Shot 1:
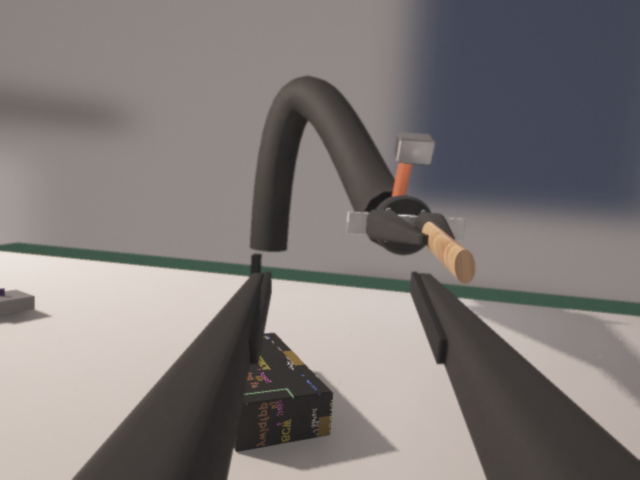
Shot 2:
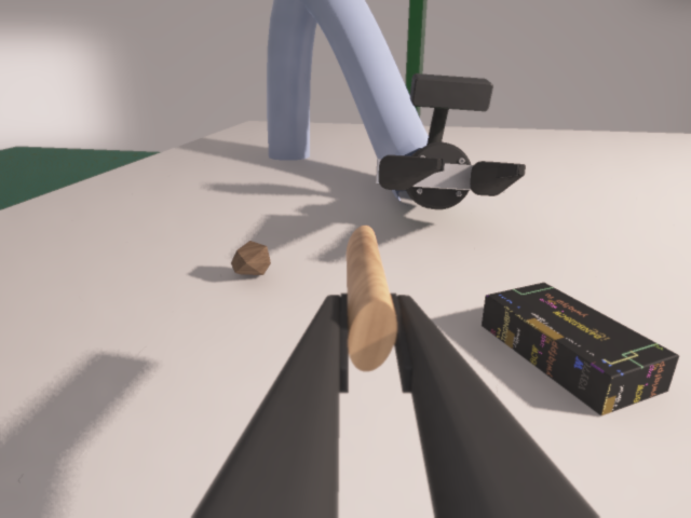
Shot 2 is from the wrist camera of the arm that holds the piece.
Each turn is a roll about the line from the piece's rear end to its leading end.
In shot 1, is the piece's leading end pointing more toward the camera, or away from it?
Toward

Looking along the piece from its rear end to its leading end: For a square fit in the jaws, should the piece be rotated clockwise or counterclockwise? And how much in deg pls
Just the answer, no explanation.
Counterclockwise, 12°
